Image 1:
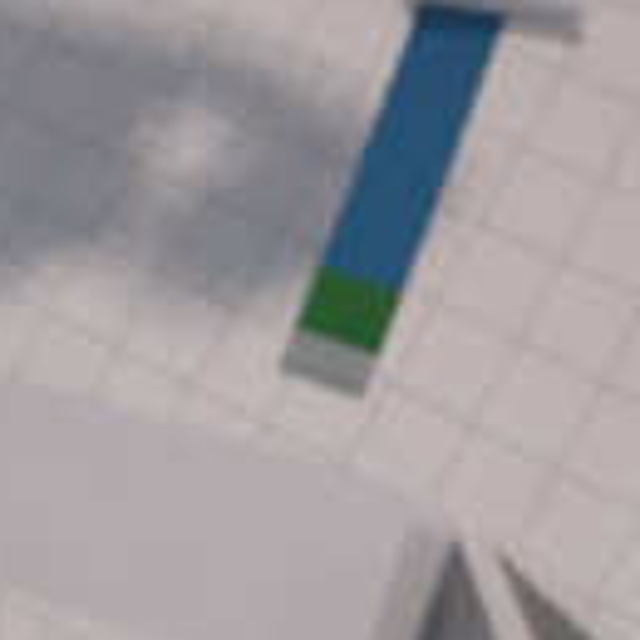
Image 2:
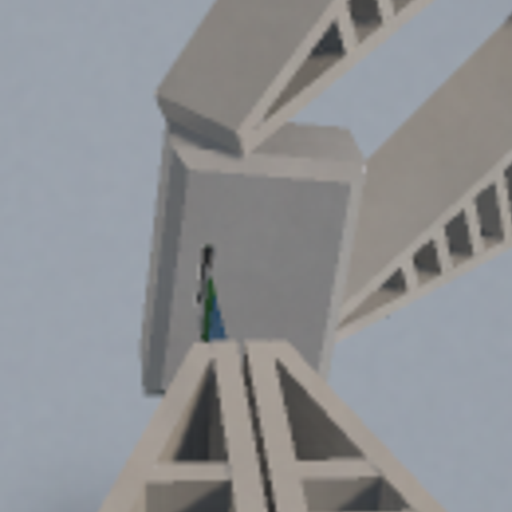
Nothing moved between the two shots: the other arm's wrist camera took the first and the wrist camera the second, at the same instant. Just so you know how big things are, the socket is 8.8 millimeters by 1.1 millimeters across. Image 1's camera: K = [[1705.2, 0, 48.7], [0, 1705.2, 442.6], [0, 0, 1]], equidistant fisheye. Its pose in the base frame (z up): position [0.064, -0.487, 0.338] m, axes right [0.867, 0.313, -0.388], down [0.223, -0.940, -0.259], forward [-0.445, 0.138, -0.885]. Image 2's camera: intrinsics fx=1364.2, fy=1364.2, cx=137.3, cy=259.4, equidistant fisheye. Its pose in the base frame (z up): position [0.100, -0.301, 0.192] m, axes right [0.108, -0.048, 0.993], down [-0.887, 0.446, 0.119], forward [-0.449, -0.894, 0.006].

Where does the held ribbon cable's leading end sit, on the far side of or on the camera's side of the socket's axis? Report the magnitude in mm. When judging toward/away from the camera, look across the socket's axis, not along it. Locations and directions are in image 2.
camera's side, 1.3 mm
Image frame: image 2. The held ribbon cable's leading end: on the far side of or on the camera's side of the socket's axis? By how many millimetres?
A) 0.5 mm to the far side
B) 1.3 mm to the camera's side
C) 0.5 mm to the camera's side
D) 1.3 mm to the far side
B
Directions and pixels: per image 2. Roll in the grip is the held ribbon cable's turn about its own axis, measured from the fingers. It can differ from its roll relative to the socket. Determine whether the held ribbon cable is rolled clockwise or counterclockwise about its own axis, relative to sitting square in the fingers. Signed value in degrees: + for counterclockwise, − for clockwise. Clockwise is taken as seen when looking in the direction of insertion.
-5
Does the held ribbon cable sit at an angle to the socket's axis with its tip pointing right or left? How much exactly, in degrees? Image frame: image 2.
left, 1°
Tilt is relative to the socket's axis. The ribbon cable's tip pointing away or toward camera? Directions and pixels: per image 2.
away
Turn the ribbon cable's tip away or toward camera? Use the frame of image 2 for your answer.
toward
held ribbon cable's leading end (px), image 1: (319, 385)
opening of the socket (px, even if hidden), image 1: (276, 470)
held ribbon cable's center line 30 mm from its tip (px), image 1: (439, 72)
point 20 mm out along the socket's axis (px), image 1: (344, 250)
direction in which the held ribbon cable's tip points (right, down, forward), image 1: [-0.38, 0.93, -0.02]
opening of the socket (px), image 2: (204, 276)
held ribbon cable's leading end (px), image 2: (203, 296)
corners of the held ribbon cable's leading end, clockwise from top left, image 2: (205, 266), (208, 266), (202, 325), (198, 325)
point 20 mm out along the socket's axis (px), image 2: (217, 349)
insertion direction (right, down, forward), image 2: [-0.04, -0.43, 0.90]
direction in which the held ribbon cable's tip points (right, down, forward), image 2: [-0.04, -0.35, 0.94]
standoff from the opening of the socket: 8.1 mm
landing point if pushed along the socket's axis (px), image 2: (198, 268)
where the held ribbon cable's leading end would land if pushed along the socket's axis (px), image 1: (291, 475)
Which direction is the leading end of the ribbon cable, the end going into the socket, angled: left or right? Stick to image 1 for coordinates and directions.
left
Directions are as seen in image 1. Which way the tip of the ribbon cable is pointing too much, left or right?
It points too much to the left.
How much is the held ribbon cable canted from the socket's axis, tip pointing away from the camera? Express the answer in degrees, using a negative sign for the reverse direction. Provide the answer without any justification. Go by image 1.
1
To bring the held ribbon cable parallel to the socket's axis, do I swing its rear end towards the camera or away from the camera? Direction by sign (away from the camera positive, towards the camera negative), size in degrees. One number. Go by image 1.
1
